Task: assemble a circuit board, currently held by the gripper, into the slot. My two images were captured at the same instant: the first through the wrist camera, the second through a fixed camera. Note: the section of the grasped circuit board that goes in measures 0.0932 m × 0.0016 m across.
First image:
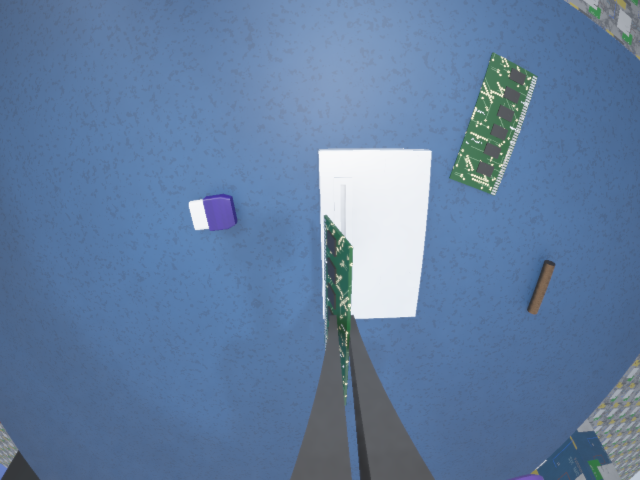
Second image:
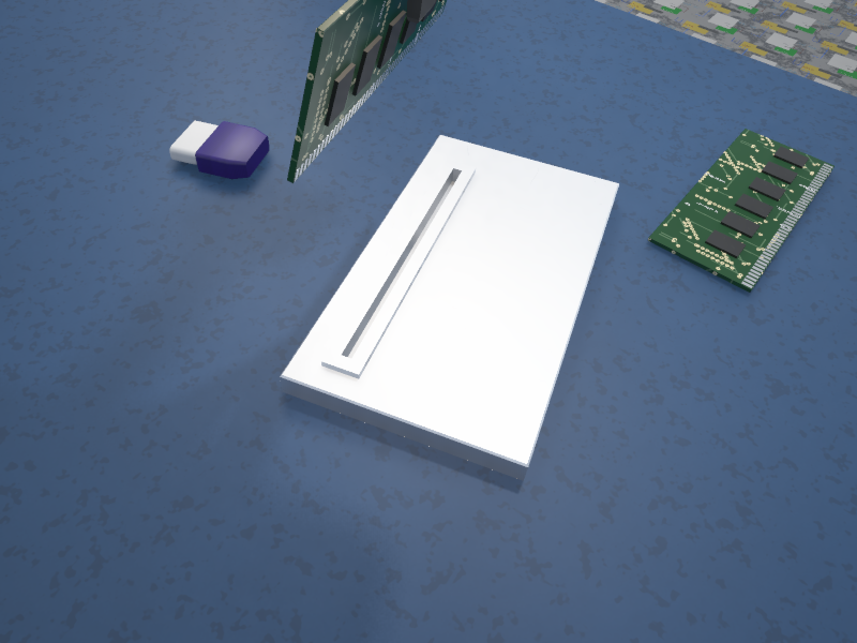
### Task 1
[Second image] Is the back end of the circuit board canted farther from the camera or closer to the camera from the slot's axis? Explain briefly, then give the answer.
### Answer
If it were straight, the circuit board would be seen about 60° from end-on
It's seen about 54° from end-on
Its back end leans 60 - 54 = 6° closer to the camera, so its leading end points farther from the camera
So: closer
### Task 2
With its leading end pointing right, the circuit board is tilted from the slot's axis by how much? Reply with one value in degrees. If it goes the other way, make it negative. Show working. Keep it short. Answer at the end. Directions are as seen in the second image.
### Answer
Leading end at [376, 84]
20 mm back along its center line: [396, 17]
If it were straight, that would be at [376, 9]
The difference has a component of 20.2 px right
At about 4.1 px/mm, that's 20.2 / 4.1 = 4.9 mm
Its back end leans asin(4.9 / 20) = 14° that way, so its leading end points left
So: -14
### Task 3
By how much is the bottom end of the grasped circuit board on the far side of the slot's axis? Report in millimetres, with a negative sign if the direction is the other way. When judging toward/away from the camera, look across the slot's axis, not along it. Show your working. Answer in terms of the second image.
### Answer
The second image: leading end at [376, 84], slot at [409, 250]
The first image: leading end at [325, 296], slot at [343, 251]
Let g be the gap along the axis, d the offset away from the second image's camera, and s the offset to the right in the second image
s ≈ -10.6 mm
In the second image it looks 43.7 mm out along the axis: 0.72 g + 0.69 d + 0.02 s = 43.7
In the first image it looks 23.1 mm out along the axis: 0.44 g - 0.86 d - 0.27 s = 23.1
Solving: g = 56.1 mm, d = 5.1 mm
So: 5.1
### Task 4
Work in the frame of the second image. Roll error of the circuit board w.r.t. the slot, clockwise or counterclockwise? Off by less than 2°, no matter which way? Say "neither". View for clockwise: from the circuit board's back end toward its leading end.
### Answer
neither
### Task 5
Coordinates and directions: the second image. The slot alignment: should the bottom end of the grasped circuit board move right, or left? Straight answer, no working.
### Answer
right
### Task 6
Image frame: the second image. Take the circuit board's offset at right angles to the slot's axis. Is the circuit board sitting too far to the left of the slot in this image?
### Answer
Yes
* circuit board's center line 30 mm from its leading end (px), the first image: [342, 329]
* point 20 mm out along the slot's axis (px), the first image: [344, 265]
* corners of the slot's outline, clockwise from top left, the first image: [340, 185], [345, 185], [345, 307], [340, 308]
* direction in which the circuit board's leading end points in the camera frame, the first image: [-0.24, -0.39, 0.89]
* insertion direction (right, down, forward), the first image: [0.02, -0.41, 0.91]
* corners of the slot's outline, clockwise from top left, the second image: [452, 169], [461, 171], [352, 357], [341, 353]
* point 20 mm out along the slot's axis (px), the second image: [411, 202]
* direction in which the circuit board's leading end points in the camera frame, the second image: [-0.30, 0.54, 0.79]
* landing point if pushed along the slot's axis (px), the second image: [377, 239]
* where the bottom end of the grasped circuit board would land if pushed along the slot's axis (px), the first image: [326, 251]
